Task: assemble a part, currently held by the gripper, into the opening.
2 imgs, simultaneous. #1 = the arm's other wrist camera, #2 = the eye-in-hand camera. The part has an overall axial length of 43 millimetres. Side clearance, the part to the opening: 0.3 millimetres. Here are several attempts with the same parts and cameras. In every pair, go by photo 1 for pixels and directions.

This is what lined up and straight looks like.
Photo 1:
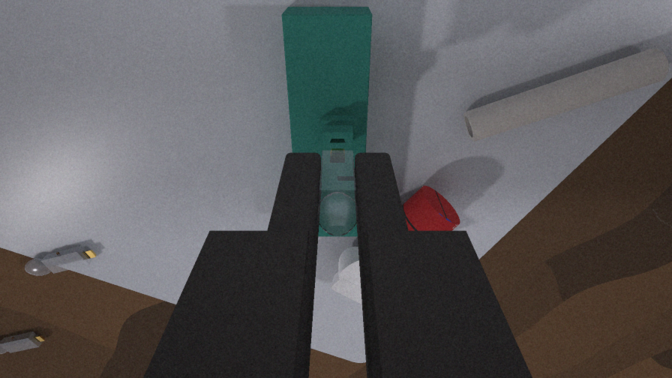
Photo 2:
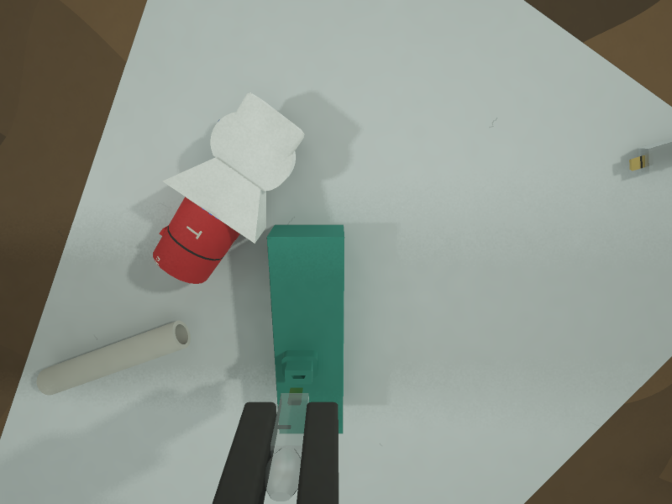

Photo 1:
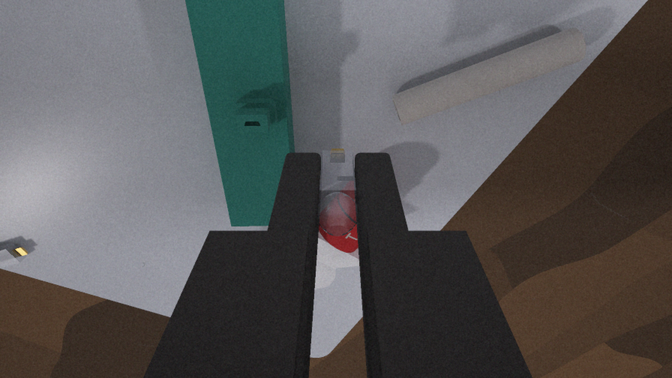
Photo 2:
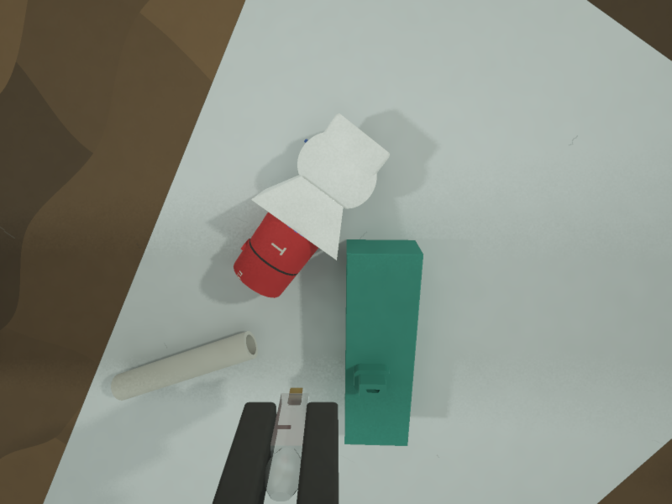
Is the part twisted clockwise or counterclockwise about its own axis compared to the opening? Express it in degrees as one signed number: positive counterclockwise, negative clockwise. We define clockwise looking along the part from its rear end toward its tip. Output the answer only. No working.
0
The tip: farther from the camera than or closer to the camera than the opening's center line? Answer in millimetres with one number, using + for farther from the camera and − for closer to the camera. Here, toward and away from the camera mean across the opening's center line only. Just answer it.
0.7
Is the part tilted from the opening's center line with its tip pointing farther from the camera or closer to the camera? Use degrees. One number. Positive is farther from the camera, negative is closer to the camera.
-1
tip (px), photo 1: (337, 149)
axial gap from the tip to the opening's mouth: 7.7 mm

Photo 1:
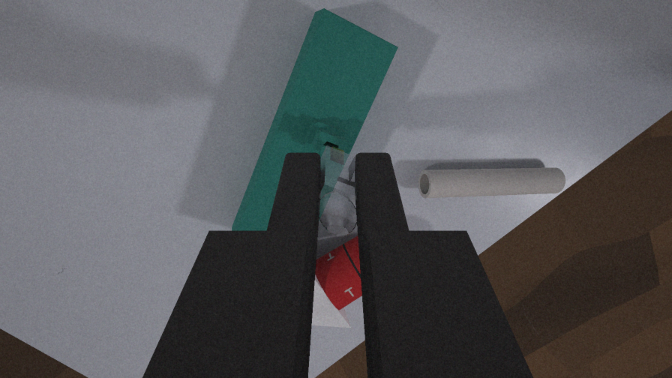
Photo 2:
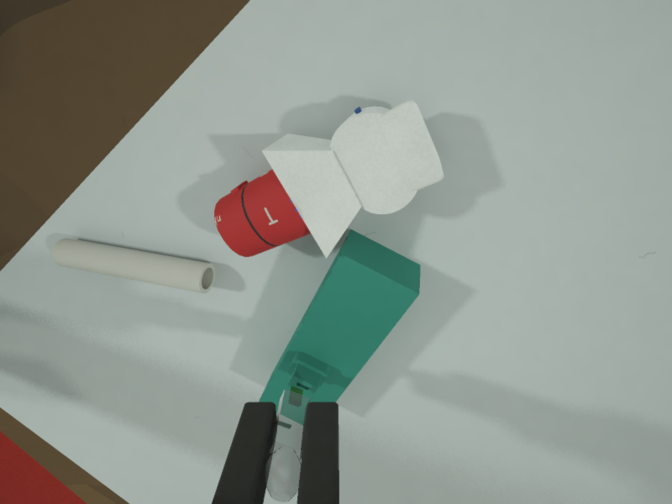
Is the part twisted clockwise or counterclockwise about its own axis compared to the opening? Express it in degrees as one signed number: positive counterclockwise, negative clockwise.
2
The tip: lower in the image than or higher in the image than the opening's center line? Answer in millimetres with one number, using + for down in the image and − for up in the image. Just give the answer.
0.9
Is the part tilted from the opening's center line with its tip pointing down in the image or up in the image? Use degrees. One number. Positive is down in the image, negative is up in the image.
-11
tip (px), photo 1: (337, 149)
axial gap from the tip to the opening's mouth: 2.3 mm

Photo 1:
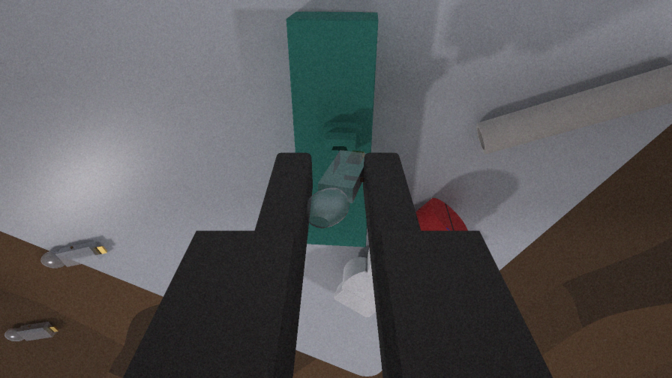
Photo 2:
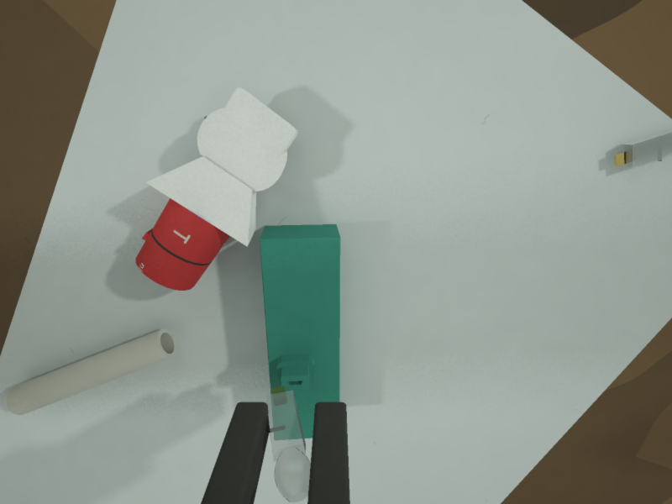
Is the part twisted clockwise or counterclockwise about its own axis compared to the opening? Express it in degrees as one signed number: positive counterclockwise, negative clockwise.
0
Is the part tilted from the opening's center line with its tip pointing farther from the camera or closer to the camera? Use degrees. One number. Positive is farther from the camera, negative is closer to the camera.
1
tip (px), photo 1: (358, 152)
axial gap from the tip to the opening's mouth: 2.4 mm

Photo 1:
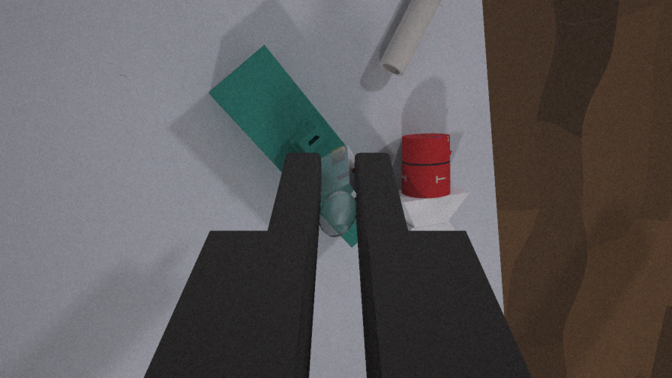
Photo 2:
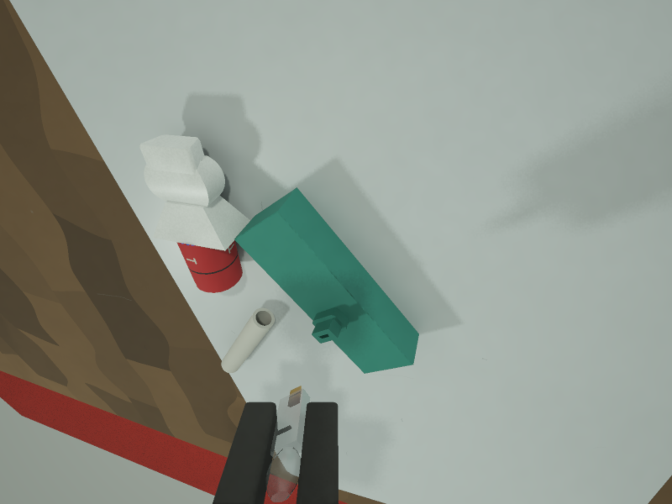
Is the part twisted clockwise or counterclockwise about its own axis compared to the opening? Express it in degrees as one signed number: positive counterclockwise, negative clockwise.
-6
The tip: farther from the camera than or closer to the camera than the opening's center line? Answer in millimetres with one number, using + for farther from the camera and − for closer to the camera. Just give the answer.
1.9
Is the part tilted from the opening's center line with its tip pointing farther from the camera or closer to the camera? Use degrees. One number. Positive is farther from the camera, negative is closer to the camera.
10
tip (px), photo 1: (337, 149)
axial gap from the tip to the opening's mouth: 27.1 mm

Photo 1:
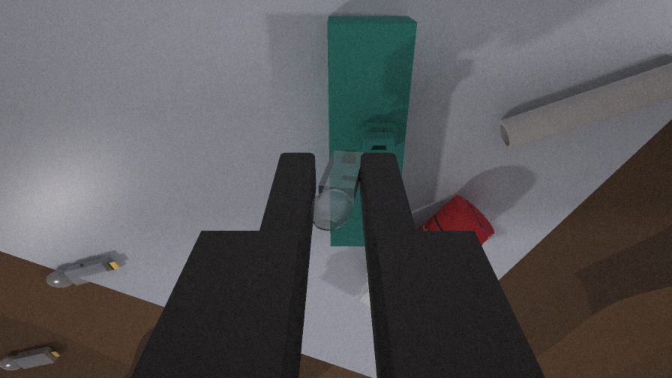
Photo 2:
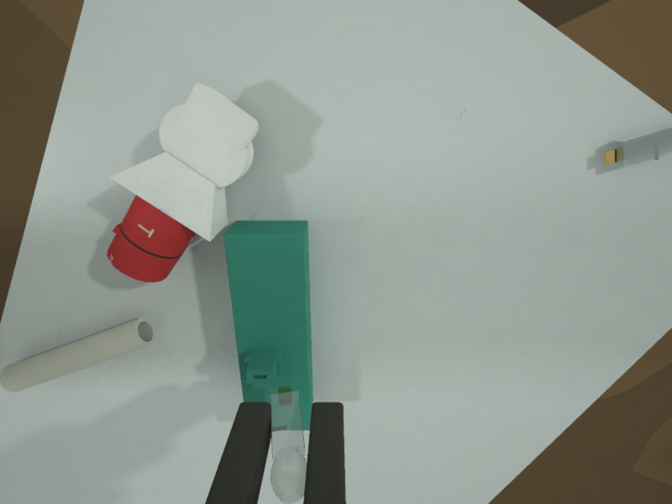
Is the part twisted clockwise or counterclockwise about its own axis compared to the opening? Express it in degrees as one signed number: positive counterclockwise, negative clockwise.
0
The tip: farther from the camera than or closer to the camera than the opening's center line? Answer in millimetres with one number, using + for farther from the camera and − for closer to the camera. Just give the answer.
-2.7
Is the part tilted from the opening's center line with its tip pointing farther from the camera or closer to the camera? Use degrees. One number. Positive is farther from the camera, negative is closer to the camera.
2
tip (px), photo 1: (350, 151)
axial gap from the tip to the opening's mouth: 5.0 mm
